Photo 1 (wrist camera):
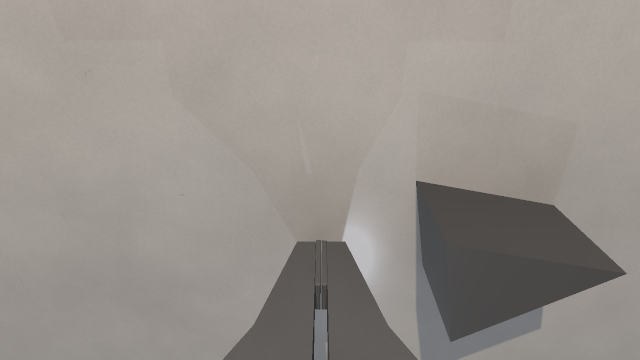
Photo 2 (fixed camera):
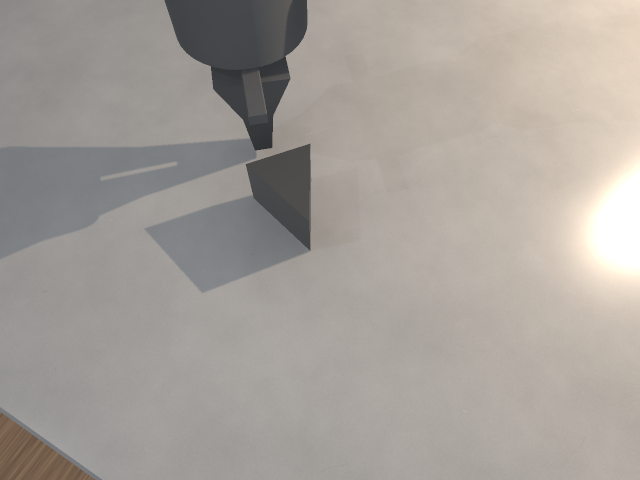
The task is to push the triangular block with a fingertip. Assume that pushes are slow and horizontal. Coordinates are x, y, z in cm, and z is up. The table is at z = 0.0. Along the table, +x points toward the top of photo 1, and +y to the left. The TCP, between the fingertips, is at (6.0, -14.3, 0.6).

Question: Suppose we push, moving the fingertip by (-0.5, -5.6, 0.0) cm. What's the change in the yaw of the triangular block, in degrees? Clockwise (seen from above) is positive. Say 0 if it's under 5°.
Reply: -56

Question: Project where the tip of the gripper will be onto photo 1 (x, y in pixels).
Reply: (476, 262)

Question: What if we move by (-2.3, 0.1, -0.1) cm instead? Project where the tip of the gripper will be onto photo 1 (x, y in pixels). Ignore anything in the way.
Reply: (319, 296)

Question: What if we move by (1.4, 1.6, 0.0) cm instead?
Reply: (275, 220)

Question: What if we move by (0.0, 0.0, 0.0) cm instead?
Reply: (319, 251)
